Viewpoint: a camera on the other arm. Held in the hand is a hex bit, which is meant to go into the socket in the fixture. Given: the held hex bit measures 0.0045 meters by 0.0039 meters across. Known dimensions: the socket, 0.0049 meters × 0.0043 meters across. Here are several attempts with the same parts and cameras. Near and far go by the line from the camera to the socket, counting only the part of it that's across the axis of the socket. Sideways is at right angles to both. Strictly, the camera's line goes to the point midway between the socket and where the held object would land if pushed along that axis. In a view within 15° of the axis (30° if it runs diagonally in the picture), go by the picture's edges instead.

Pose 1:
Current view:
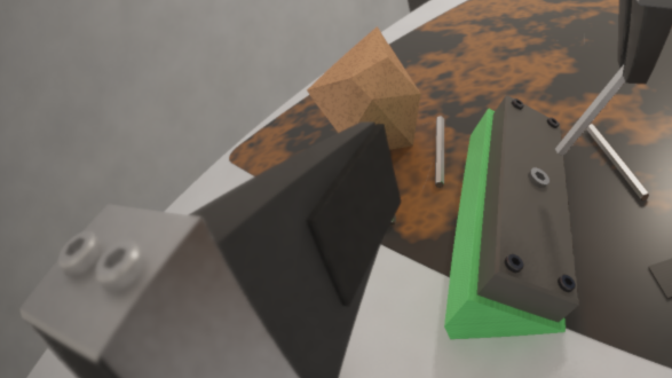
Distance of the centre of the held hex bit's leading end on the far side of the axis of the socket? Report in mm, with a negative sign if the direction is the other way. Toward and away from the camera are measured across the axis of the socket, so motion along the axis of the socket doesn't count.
0
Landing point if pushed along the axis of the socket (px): (540, 176)

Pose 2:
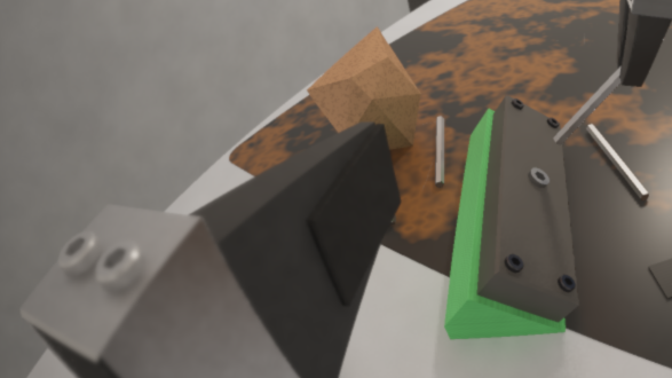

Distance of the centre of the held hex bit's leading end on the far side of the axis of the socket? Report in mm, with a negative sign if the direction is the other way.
9
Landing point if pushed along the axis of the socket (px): (541, 161)

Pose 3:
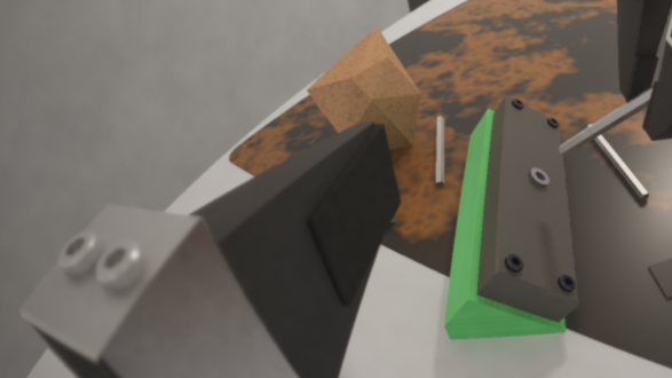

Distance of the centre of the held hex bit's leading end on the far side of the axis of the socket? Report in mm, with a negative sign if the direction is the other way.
-4
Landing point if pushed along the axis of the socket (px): (538, 180)

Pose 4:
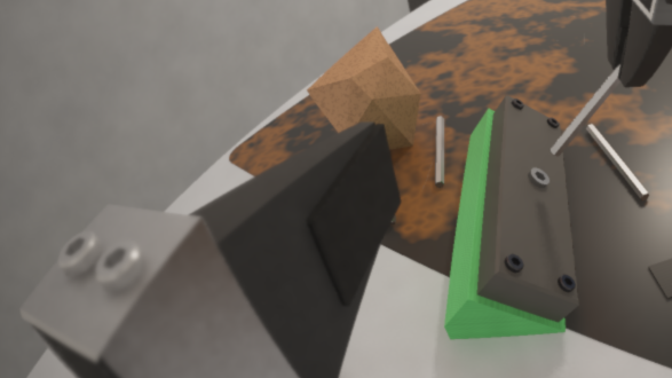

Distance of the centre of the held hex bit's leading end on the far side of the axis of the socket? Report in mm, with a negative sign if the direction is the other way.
0
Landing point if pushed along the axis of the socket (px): (537, 173)

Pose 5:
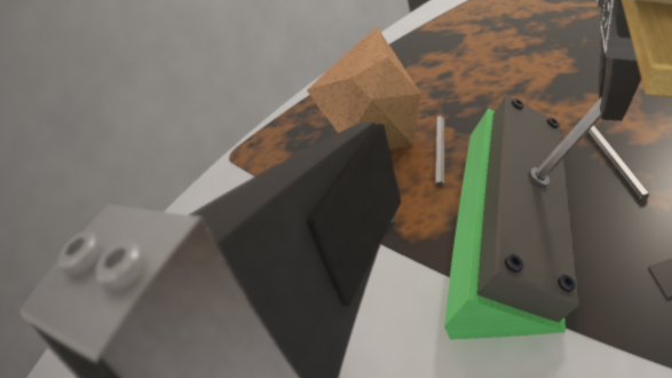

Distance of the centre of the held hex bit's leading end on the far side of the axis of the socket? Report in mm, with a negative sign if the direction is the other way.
-2
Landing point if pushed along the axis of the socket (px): (537, 177)

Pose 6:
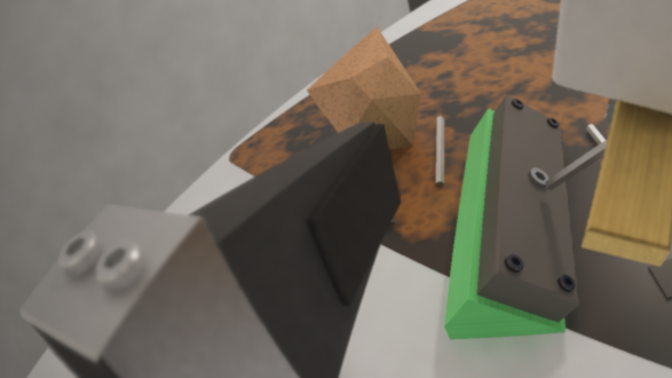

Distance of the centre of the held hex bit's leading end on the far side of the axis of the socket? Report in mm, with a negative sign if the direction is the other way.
-5
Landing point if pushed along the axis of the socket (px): (545, 190)

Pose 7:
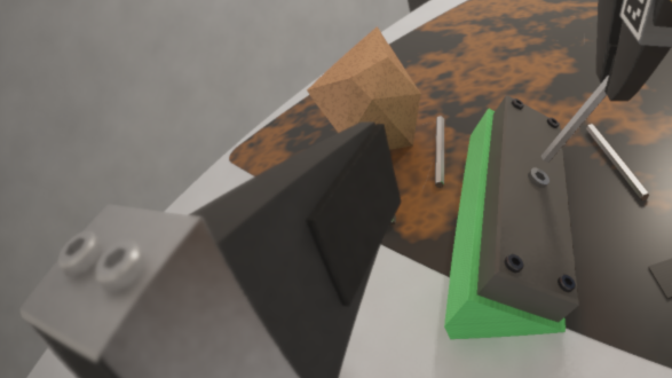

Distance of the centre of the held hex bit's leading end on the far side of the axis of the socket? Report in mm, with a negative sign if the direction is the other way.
7
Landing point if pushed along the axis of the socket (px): (541, 164)

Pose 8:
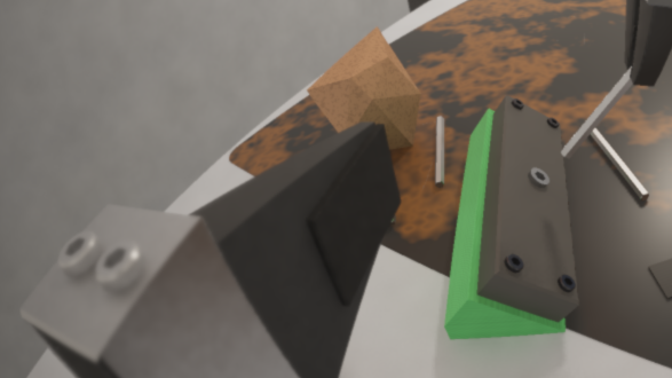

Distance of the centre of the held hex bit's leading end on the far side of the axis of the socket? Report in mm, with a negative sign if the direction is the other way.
-3
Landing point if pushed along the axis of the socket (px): (542, 182)
